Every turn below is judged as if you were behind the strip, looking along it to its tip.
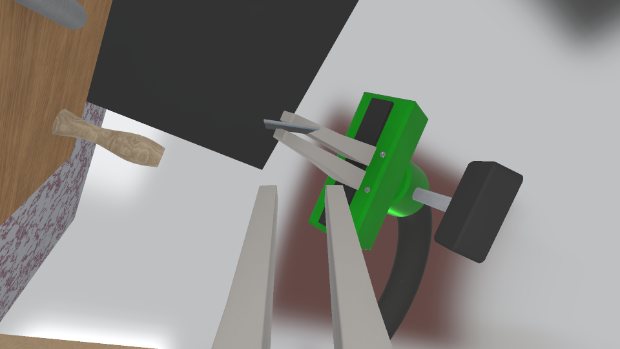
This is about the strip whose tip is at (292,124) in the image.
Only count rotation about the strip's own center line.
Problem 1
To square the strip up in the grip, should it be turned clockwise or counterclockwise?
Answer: Counterclockwise
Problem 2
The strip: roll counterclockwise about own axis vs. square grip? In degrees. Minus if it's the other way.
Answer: -16
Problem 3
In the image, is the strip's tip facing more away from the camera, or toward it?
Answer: Toward
